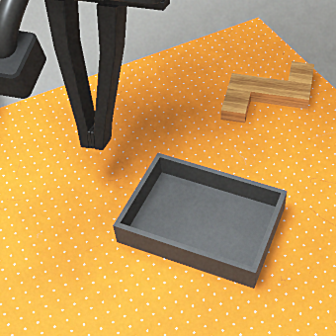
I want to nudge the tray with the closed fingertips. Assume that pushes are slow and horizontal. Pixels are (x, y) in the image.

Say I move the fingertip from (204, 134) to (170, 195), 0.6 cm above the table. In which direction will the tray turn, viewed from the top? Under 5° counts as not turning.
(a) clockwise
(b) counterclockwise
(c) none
b

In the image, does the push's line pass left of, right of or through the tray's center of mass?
Left of it
